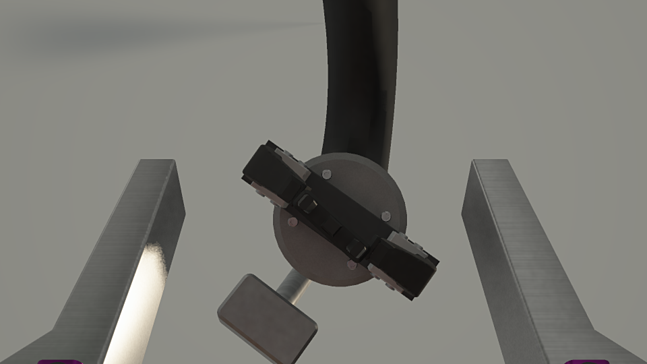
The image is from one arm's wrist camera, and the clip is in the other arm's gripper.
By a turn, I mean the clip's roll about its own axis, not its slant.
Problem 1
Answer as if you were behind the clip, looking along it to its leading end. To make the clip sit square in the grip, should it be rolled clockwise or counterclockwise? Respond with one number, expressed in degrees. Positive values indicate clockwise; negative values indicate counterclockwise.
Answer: +6.7

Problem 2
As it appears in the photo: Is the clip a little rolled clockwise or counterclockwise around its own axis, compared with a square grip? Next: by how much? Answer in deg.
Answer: 6.7 degrees clockwise

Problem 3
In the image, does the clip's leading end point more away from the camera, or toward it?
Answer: Toward

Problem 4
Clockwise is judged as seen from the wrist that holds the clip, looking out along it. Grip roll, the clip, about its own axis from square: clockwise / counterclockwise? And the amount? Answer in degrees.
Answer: 6.7 degrees counterclockwise
